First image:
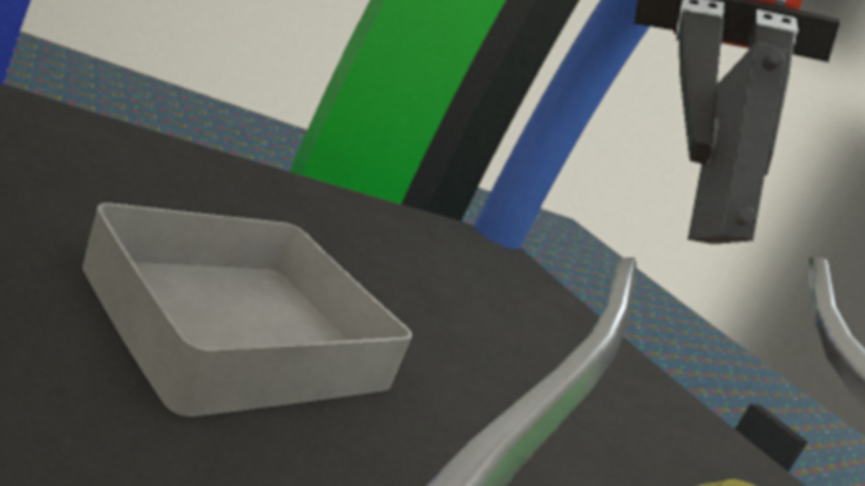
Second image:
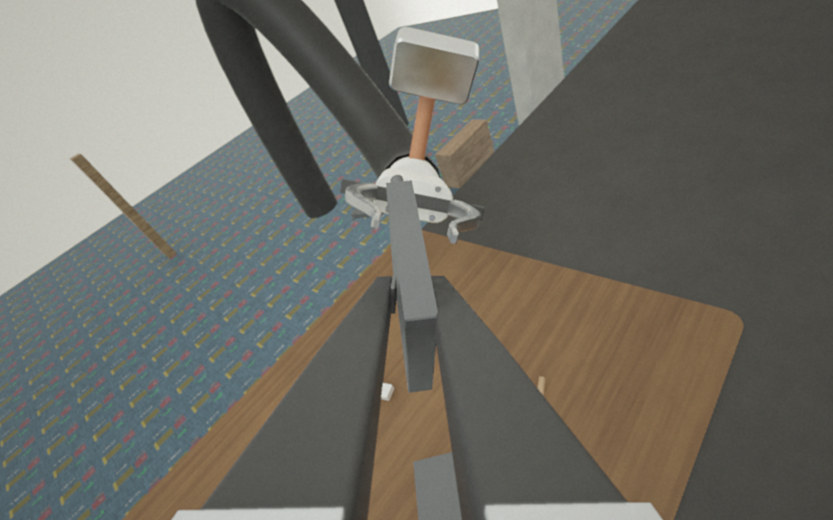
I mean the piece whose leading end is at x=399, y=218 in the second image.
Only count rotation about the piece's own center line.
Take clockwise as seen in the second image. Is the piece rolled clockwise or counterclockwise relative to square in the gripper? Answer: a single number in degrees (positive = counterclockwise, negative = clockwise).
0
